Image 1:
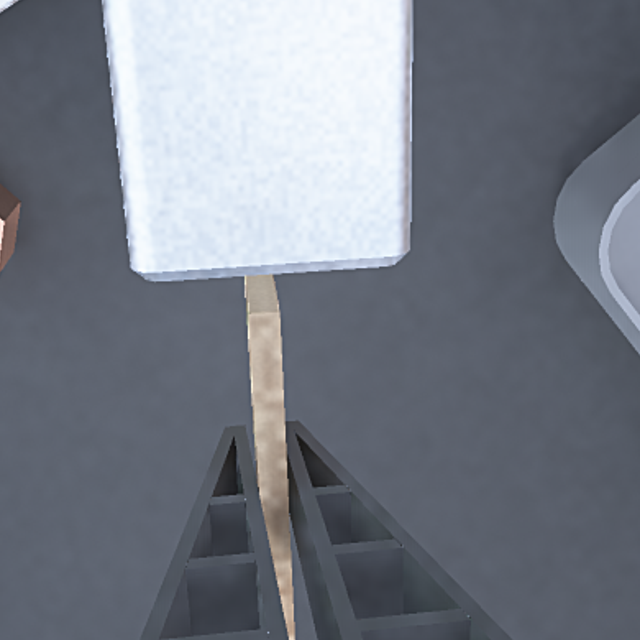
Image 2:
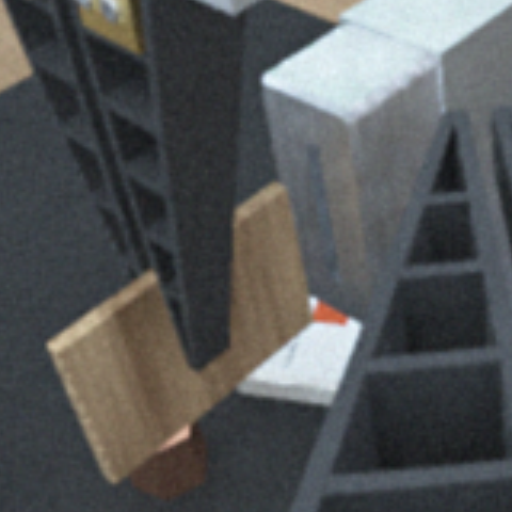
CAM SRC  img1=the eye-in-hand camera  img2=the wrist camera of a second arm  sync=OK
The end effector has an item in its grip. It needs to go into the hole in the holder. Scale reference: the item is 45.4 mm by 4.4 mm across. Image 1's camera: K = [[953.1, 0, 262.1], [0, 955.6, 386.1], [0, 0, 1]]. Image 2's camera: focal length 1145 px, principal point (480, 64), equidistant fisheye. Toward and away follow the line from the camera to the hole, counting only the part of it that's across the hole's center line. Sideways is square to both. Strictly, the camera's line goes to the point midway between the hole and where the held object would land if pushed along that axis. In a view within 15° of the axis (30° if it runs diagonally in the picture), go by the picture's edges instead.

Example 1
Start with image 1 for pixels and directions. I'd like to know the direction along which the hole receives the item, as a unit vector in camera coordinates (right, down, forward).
[-0.05, -0.92, -0.39]
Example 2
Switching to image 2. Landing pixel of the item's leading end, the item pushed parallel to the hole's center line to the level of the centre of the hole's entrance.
(324, 232)
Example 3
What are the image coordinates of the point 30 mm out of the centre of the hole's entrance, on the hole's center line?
(239, 278)
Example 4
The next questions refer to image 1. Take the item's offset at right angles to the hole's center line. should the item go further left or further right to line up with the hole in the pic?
further right
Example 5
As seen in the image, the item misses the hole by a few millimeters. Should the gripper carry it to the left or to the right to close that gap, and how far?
To the right, 1 mm
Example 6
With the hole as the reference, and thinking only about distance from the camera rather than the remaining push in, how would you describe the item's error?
Further from the camera than the target
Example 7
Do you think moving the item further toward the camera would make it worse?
No
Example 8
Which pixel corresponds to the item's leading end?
(258, 266)
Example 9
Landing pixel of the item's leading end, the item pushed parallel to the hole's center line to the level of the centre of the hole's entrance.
(254, 198)
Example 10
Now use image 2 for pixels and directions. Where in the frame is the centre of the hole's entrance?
(323, 214)
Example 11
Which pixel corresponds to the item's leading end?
(295, 254)
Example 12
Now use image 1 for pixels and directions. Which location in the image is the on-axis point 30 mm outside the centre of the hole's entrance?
(271, 391)
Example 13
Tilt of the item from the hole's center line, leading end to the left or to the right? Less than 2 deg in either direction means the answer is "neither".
neither
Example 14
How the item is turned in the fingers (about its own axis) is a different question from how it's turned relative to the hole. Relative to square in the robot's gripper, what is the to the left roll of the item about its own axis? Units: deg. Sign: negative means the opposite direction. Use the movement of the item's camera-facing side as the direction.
3
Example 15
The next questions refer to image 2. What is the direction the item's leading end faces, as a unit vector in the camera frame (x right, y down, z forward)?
[0.61, -0.45, 0.66]
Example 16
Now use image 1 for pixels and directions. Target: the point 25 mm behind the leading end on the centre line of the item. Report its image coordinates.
(265, 408)
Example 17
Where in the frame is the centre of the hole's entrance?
(262, 207)
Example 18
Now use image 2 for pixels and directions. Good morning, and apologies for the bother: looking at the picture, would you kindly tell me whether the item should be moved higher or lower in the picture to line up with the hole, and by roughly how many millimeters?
Higher, by 4 mm
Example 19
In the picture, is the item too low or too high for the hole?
It's too low in the picture.
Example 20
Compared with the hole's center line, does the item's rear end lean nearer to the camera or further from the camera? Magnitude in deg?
0 deg
